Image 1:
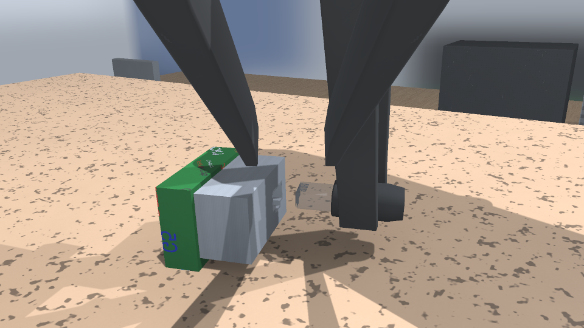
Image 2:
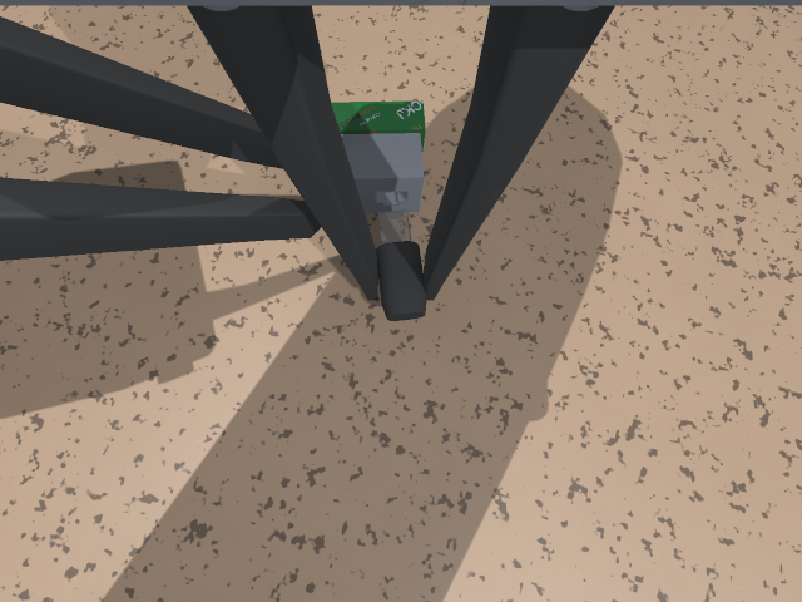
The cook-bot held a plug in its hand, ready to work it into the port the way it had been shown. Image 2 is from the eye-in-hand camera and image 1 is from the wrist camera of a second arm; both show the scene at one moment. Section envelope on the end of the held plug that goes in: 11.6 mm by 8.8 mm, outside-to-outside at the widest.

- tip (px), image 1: (297,194)
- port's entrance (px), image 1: (277,195)
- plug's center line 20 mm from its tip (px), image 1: (345,198)
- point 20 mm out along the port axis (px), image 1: (323,199)
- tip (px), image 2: (392,214)
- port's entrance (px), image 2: (391,196)
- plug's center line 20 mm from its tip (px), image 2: (398,259)
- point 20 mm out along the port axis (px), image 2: (394,240)
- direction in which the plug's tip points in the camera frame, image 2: [-0.12, -0.96, 0.26]
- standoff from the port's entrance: 0.0090 m
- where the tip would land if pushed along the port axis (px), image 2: (391,194)
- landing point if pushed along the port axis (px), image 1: (277,192)

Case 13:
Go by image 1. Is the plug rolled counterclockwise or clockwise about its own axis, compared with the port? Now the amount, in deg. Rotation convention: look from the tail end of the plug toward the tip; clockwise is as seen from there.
2° counterclockwise

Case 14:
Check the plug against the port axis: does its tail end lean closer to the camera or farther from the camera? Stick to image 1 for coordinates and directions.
farther

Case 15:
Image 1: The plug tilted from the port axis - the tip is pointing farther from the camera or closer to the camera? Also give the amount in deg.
4° closer
